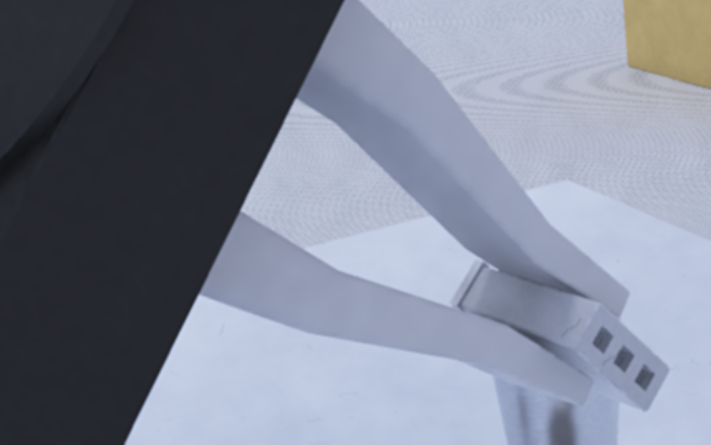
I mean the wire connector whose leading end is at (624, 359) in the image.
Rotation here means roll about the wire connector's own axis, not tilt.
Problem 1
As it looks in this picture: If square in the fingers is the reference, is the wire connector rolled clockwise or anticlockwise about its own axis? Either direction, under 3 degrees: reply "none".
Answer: clockwise
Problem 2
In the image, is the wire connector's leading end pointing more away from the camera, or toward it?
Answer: toward
